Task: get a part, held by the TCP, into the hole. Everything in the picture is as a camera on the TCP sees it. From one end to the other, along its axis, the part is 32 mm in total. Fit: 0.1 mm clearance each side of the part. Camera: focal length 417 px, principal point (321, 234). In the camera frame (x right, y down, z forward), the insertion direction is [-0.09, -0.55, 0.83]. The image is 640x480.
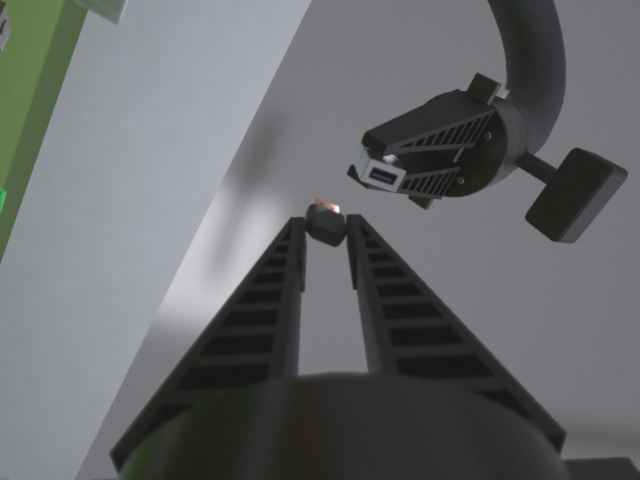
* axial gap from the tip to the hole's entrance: 5.5 mm
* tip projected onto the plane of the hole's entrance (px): (323, 200)

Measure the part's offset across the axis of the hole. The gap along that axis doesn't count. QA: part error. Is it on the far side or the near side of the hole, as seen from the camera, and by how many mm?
Far side, 1.4 mm

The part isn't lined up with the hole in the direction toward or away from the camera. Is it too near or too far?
Too far

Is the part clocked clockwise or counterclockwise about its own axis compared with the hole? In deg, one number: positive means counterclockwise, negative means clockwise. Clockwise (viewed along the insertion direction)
-3

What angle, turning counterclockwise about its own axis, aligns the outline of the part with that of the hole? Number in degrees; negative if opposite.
+3

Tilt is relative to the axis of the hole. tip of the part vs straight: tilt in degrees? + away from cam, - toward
+8°

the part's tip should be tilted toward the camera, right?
yes

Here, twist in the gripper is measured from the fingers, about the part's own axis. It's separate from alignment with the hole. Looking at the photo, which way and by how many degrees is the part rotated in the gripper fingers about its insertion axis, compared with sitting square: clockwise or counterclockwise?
clockwise, 27°

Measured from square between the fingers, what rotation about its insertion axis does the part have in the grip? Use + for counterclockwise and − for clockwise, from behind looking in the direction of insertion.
-27°
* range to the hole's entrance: 19.5 cm
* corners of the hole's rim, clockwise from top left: (373, 167), (397, 176), (392, 184), (369, 176)
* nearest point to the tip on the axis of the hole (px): (385, 181)
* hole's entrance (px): (383, 176)
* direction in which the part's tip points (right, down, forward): [-0.01, -0.44, 0.90]
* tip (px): (324, 205)
